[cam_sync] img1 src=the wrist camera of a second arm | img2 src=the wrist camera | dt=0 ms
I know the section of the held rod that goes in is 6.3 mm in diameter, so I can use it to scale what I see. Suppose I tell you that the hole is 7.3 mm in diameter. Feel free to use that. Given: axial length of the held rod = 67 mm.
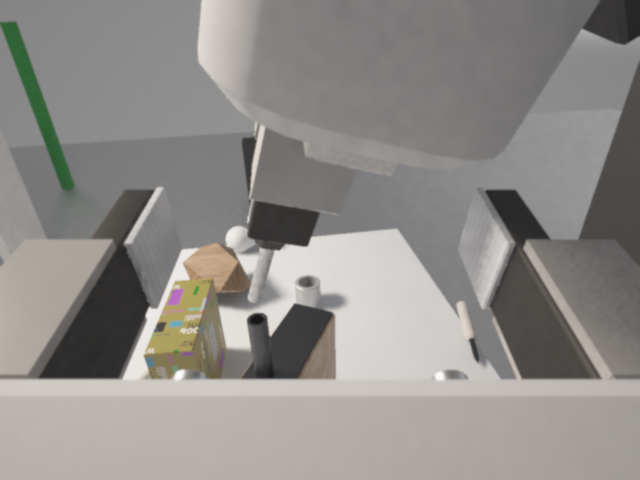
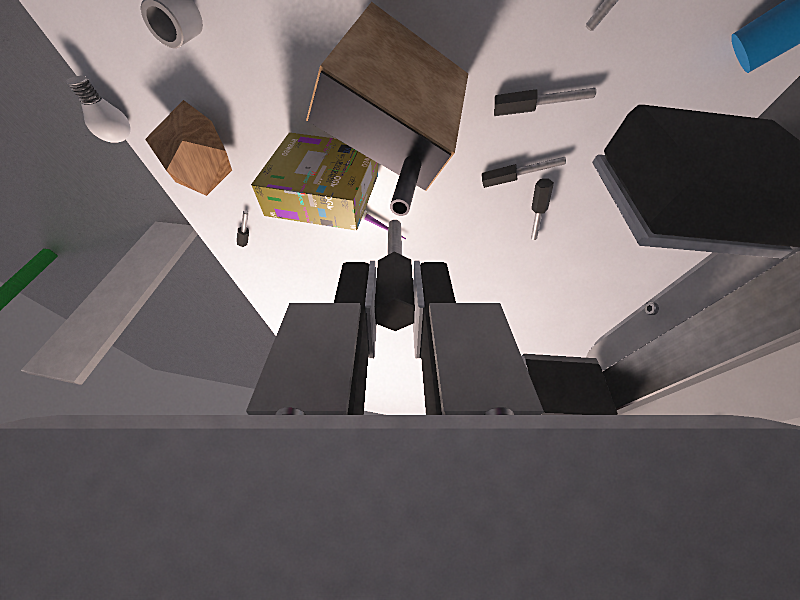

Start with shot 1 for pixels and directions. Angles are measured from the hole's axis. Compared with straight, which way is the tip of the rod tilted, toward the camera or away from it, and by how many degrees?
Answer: Away from the camera, 14°

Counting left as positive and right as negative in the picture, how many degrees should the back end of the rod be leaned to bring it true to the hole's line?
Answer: 15°

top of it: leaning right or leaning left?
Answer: right
